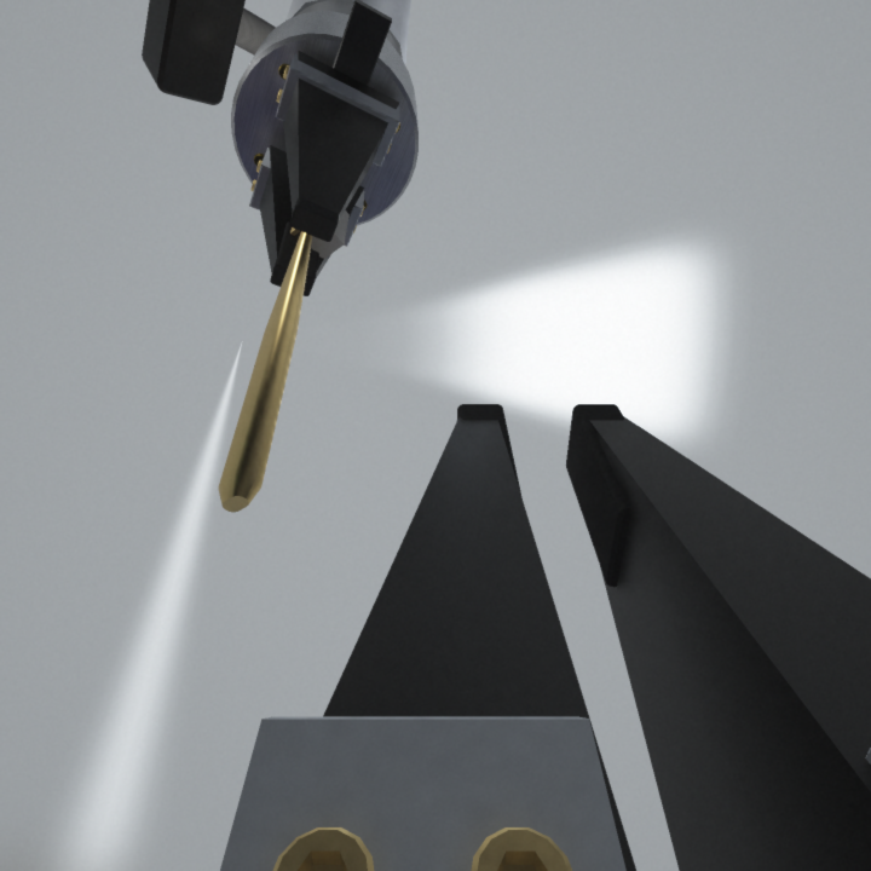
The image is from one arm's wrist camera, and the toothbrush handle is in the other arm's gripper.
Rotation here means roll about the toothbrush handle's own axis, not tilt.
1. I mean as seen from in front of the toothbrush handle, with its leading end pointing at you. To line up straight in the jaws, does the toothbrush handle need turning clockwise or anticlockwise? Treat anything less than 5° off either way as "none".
anticlockwise
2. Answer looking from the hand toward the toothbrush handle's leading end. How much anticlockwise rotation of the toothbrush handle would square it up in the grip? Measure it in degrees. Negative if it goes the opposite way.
-28
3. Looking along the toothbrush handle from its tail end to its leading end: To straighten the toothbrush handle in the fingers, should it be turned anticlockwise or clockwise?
clockwise
